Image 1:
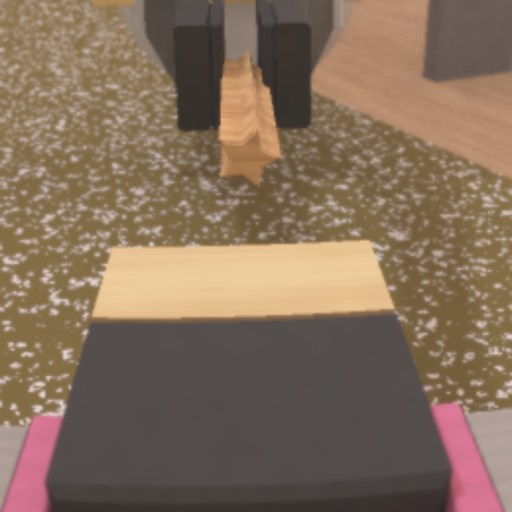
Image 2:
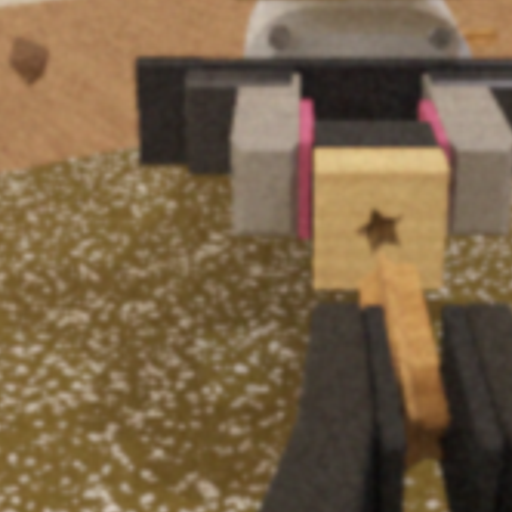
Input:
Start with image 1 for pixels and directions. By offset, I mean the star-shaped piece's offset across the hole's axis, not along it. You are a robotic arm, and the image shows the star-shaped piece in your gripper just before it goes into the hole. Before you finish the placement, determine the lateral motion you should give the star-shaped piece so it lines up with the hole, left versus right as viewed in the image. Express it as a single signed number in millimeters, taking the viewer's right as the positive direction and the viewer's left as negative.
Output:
-1 mm
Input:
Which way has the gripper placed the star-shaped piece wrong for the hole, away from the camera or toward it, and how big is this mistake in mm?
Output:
Toward the camera, 6 mm.
